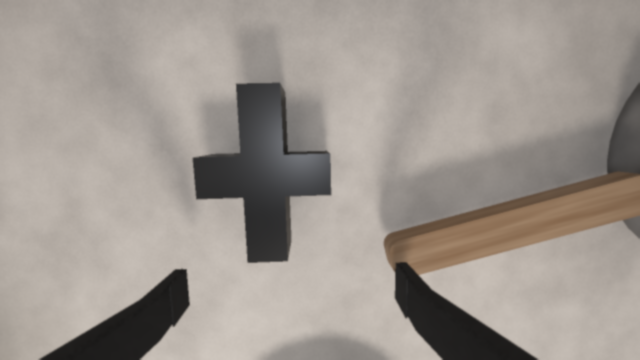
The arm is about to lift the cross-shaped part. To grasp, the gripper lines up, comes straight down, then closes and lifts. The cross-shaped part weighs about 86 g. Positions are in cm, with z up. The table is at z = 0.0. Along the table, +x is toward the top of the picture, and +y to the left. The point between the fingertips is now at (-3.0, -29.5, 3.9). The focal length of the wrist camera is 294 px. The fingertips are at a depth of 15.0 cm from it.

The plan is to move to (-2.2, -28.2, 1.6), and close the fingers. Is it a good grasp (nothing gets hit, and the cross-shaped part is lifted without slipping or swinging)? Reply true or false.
true

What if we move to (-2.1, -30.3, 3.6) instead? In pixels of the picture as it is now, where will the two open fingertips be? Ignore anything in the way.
(204, 268) and (407, 262)
